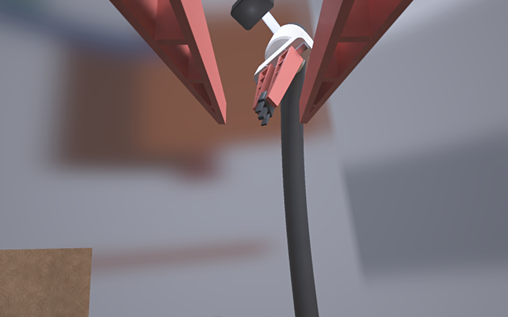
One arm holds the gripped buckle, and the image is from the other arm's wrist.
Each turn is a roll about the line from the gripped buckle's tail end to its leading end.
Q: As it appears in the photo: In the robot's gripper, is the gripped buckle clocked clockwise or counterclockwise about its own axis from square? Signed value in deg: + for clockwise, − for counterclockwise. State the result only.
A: 21

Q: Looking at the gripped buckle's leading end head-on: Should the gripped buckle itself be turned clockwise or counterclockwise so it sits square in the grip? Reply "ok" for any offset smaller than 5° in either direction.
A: counterclockwise

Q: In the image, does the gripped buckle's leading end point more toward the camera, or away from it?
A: toward

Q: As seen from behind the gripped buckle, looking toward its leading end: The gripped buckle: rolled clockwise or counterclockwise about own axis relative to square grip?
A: counterclockwise
